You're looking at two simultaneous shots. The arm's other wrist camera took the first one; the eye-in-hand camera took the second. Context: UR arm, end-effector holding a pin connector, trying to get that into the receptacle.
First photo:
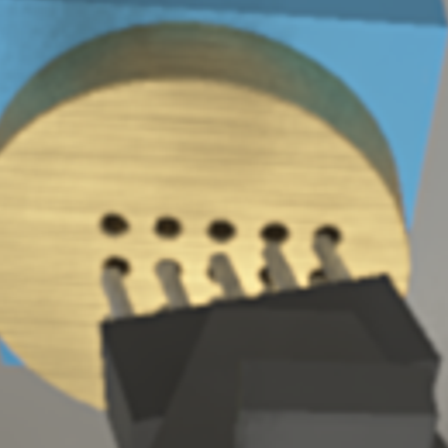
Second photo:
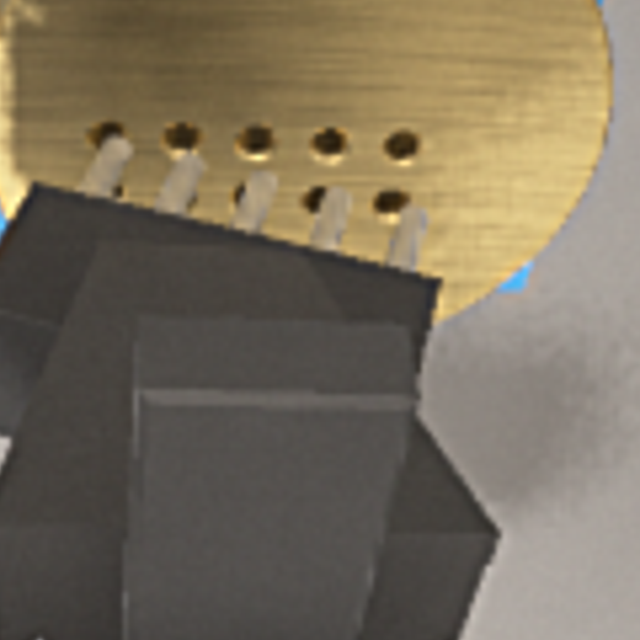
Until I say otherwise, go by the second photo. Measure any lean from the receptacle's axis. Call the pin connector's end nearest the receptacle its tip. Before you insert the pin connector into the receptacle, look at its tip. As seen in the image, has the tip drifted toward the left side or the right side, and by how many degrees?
The right side, 18 degrees
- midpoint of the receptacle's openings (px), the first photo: (220, 252)
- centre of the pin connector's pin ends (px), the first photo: (217, 281)
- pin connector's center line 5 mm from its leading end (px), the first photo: (227, 302)
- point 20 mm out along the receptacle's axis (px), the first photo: (216, 342)
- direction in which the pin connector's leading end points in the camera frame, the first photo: [-0.33, -0.71, 0.62]
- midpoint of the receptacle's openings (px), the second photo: (253, 172)
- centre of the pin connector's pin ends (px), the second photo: (260, 211)
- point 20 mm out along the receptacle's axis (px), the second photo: (268, 294)
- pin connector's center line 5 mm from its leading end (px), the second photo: (248, 239)
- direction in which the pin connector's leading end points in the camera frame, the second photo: [0.27, -0.70, 0.67]
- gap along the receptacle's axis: 6.8 mm
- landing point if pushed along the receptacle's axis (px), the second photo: (255, 172)
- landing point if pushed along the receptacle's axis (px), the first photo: (219, 252)
